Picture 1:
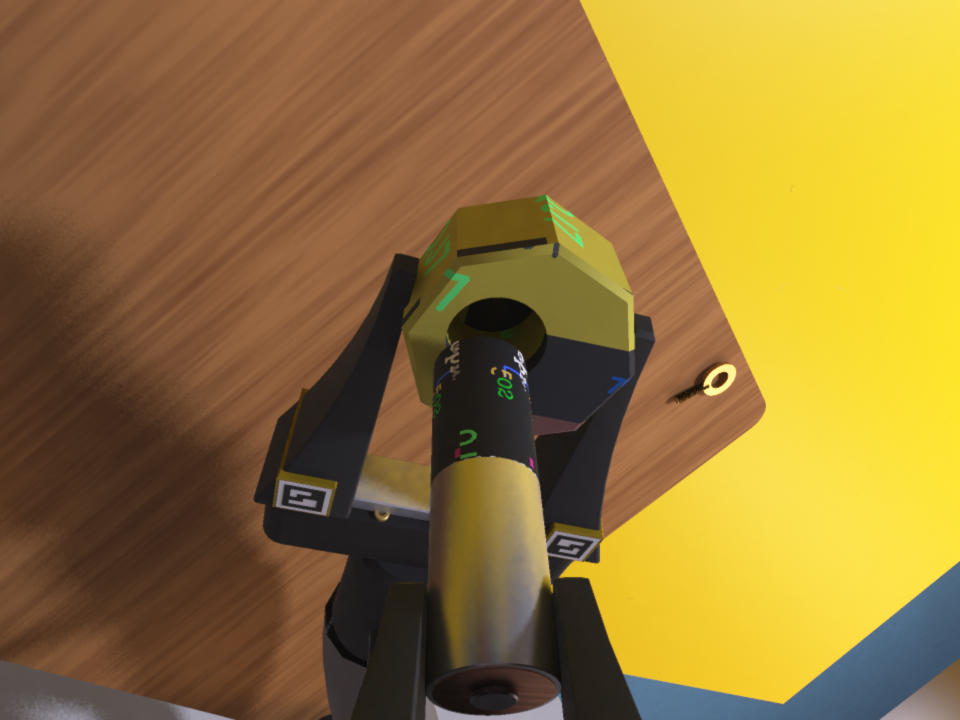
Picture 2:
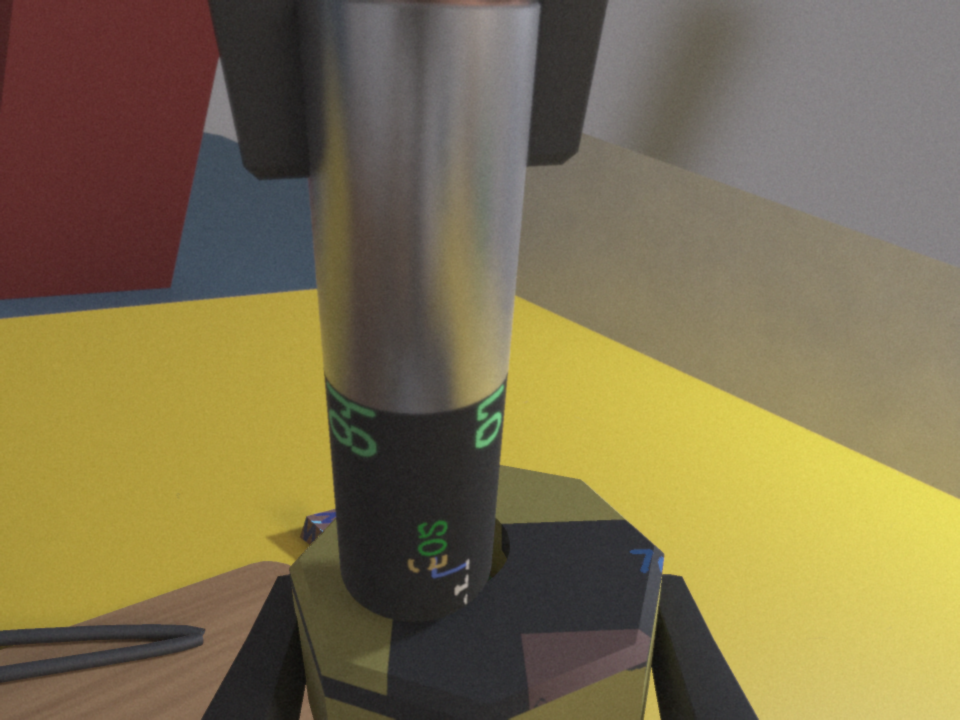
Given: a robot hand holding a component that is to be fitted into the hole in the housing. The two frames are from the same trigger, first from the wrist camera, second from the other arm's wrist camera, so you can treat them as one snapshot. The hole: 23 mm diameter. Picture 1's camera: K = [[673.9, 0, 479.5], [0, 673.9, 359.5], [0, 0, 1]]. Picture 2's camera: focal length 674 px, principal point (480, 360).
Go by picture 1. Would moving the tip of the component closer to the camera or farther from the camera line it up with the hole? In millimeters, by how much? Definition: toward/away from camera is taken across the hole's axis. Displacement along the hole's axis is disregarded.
closer, 5.6 mm
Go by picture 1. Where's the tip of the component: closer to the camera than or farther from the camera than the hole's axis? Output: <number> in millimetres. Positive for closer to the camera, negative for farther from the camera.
-5.6
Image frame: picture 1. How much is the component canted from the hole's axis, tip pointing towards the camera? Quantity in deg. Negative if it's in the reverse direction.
9.5
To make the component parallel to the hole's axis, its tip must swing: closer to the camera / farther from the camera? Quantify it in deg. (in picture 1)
farther, 9.5°
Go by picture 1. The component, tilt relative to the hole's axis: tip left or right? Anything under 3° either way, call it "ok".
ok
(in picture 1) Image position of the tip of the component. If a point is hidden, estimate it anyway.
(479, 369)
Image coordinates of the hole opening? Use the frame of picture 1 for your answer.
(496, 341)
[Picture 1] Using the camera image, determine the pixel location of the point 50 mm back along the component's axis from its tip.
(488, 572)
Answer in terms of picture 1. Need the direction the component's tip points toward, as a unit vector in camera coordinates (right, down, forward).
[-0.03, -0.69, 0.72]
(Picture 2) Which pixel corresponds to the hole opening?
(434, 544)
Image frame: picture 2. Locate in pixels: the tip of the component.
(416, 559)
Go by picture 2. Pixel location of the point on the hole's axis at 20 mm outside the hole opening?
(428, 426)
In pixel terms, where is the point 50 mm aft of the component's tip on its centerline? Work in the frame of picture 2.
(417, 216)
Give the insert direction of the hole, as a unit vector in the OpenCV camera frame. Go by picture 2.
[0.01, 0.92, 0.38]
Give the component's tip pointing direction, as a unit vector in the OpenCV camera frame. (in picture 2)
[-0.05, 0.85, 0.52]
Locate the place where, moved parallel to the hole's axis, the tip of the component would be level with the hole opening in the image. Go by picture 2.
(417, 574)
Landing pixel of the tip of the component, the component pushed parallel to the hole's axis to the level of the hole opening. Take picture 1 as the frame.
(479, 363)
